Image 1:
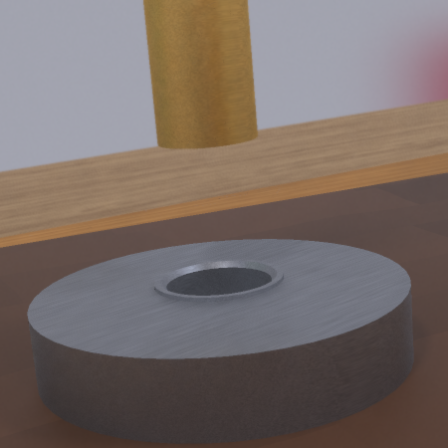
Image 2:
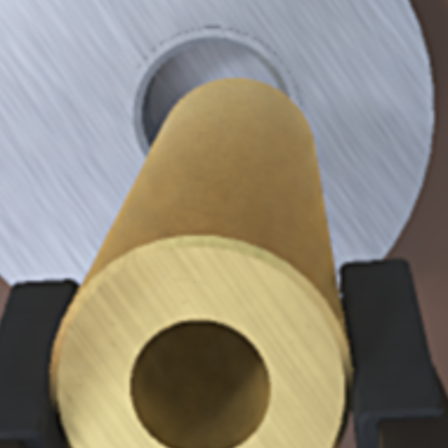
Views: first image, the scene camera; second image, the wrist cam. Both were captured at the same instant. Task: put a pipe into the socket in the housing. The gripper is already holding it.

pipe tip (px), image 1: (207, 140)
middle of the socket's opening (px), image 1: (218, 277)
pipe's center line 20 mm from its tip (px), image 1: (201, 75)
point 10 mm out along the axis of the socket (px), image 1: (215, 246)
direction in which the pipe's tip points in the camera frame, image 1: [0.09, 0.97, 0.24]
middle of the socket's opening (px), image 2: (212, 116)
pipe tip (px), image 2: (236, 156)
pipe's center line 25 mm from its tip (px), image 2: (232, 184)
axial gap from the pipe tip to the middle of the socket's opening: 42.6 mm
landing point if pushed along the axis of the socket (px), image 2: (242, 119)
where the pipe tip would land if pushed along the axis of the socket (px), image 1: (219, 271)
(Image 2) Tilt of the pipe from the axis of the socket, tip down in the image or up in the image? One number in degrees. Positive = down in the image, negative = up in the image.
0
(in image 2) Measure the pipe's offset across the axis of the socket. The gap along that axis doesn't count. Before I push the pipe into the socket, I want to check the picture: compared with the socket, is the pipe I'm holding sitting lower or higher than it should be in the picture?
lower
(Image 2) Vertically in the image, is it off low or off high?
Low
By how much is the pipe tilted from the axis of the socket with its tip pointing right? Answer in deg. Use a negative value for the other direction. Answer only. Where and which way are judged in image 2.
0
